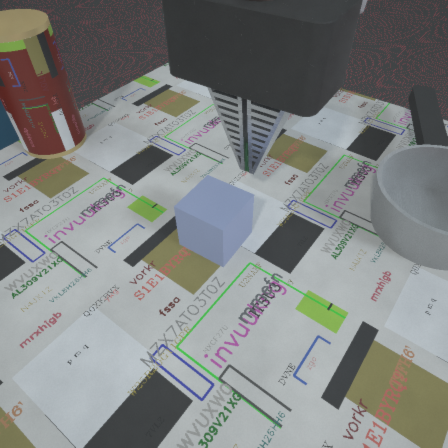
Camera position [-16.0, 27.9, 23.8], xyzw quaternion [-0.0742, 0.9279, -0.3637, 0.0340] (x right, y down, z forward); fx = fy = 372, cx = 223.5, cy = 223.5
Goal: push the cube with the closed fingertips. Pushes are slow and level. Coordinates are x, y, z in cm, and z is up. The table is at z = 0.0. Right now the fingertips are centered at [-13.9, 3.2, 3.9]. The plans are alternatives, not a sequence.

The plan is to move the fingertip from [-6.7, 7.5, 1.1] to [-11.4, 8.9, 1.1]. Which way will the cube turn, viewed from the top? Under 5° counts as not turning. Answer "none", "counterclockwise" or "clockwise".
counterclockwise

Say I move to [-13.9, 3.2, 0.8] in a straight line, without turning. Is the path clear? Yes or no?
Yes

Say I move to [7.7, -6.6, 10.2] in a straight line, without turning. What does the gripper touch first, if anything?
The can

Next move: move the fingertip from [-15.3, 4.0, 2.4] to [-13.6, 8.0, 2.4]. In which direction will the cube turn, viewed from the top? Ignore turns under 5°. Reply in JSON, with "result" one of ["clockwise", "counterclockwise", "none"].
{"result": "clockwise"}

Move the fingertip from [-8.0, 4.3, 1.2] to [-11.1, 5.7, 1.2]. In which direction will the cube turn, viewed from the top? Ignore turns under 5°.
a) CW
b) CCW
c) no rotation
a
